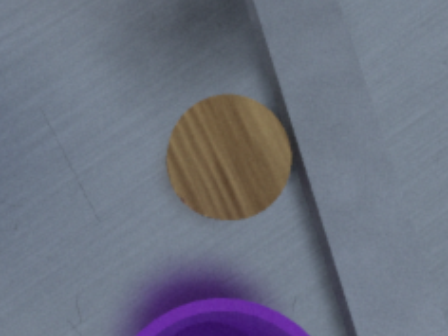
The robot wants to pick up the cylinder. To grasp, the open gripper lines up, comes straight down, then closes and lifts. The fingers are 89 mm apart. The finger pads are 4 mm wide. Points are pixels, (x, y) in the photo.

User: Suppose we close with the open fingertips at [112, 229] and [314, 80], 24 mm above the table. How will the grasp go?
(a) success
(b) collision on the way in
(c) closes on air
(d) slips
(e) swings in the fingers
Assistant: a
